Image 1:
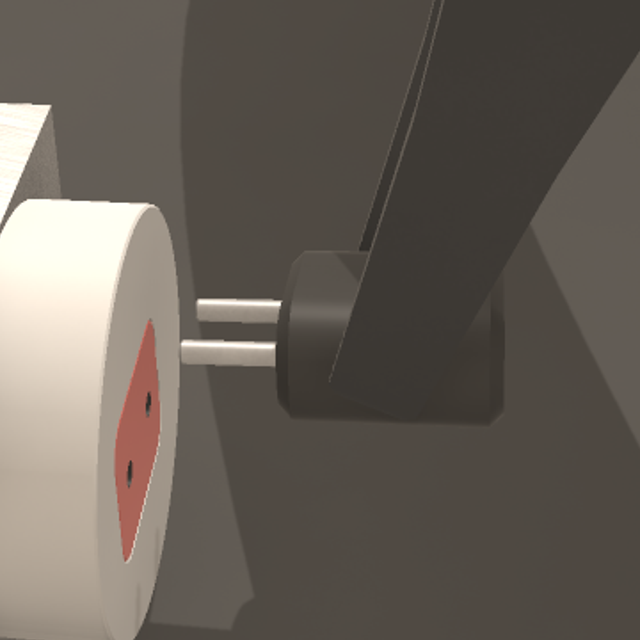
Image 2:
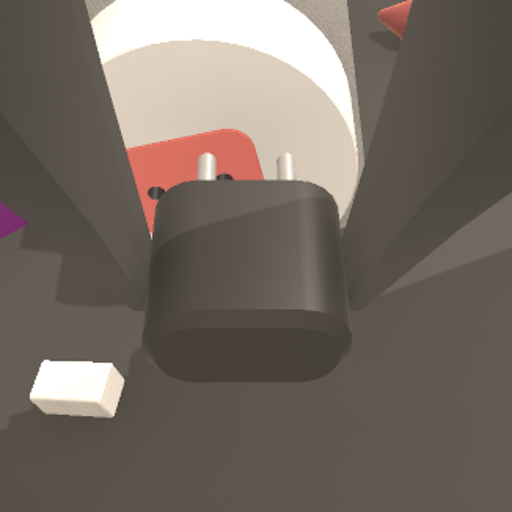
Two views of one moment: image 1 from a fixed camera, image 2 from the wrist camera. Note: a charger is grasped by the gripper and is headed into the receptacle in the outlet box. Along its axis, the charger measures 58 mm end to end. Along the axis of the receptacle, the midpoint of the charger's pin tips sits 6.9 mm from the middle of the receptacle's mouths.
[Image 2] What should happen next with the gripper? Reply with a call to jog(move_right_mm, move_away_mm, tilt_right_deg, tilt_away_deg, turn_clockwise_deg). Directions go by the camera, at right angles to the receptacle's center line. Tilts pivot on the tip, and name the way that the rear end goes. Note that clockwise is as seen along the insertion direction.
jog(-14.0, 16.3, 0, 2, -14)
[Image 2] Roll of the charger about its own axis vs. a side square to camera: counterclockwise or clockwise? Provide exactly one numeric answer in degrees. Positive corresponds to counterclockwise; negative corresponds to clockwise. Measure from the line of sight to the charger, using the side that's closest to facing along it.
0
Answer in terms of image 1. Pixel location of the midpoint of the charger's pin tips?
(188, 330)
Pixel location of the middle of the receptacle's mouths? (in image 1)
(139, 438)
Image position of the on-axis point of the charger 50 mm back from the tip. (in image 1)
(458, 337)
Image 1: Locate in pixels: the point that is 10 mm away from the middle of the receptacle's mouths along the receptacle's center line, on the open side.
(193, 442)
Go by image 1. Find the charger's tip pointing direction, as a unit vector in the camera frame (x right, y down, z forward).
[-0.98, -0.01, 0.19]
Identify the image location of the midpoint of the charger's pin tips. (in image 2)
(246, 159)
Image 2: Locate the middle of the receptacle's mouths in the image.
(190, 187)
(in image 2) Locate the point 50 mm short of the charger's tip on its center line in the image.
(246, 323)
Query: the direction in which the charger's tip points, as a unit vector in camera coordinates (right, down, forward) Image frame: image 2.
[0.00, -0.85, 0.53]
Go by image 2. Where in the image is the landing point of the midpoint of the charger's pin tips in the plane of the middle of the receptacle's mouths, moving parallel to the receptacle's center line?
(246, 139)
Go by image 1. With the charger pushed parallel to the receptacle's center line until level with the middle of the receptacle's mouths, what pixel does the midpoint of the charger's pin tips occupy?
(152, 327)
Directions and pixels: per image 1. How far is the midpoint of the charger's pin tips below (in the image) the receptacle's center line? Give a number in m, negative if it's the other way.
-0.0205
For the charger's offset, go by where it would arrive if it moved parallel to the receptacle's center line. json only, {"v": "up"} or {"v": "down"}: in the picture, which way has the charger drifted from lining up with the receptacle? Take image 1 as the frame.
{"v": "up"}
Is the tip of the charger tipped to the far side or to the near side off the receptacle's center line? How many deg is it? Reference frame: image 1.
far side, 1°
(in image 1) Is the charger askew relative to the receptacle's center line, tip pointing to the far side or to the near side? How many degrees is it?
far side, 1°
